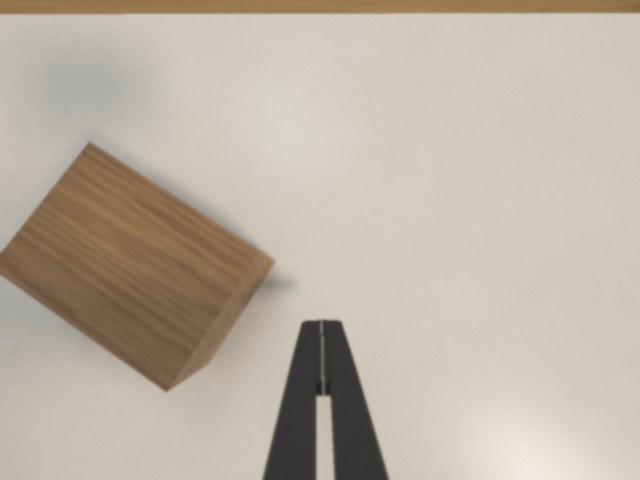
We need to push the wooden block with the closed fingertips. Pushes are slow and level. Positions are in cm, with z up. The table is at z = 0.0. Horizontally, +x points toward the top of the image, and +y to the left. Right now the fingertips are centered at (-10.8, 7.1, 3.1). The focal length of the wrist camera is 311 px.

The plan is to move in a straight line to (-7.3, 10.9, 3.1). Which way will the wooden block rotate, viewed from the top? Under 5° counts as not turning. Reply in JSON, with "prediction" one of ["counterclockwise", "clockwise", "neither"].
{"prediction": "counterclockwise"}

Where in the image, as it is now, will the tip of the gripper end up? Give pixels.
(238, 247)

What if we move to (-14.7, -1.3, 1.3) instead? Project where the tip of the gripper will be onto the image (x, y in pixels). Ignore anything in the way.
(497, 406)

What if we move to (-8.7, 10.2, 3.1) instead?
(253, 277)

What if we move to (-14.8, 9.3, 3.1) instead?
(269, 423)
